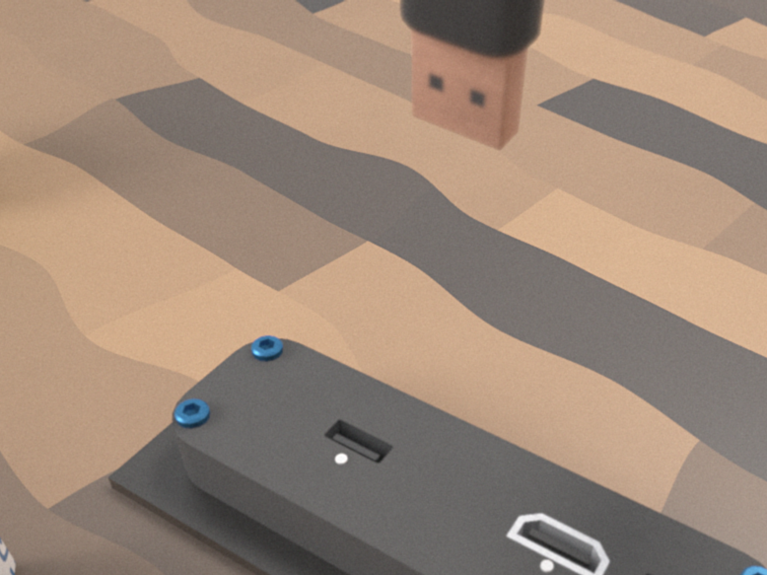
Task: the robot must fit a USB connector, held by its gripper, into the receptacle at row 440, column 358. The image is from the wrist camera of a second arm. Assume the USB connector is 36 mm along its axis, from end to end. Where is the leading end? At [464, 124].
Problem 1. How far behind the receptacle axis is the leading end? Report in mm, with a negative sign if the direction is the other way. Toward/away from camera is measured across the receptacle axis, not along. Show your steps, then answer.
Leading end at [464, 124], receptacle at [358, 440]
Gap along the axis ≈ 68.8 mm
Pushed straight in, it lands at [444, 484]
Its miss has a component of 44.5 px toward the viewer
Scale that way ≈ 4.33 px/mm
Offset = 44.5 / 4.33 = 10.3 mm
Answer: -10.3

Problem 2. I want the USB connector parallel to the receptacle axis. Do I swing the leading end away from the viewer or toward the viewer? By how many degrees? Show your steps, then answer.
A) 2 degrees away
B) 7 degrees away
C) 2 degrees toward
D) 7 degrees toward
If it were straight, the USB connector would be seen about 62° from end-on
It's seen about 55° from end-on
Its tail end leans 62 - 55 = 7° toward the viewer, so its leading end points away from the viewer
Answer: D

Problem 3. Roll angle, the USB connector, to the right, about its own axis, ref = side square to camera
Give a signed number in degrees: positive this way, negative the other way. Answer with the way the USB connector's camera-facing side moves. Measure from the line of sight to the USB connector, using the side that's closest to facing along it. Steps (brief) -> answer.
Across its leading end, its midline runs from [421, 107] to [509, 142]
Square to the camera, that would run from [413, 121] to [516, 127]
So it's rolled about 29° to the left
Answer: -29
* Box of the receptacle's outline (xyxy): [322, 418, 394, 464]
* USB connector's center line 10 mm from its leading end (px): [468, 44]
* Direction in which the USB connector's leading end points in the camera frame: [-0.04, 0.61, 0.79]
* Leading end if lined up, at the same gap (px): [336, 81]
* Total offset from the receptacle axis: 18.5 mm
